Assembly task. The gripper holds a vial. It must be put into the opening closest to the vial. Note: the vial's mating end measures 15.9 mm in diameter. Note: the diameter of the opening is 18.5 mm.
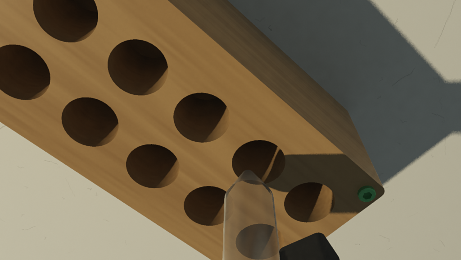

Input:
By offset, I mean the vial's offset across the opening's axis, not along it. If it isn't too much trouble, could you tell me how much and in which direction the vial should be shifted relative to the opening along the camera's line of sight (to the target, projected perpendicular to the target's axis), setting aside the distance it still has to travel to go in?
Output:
4 mm toward the camera
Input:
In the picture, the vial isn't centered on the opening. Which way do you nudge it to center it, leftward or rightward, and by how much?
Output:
Rightward, 4 mm
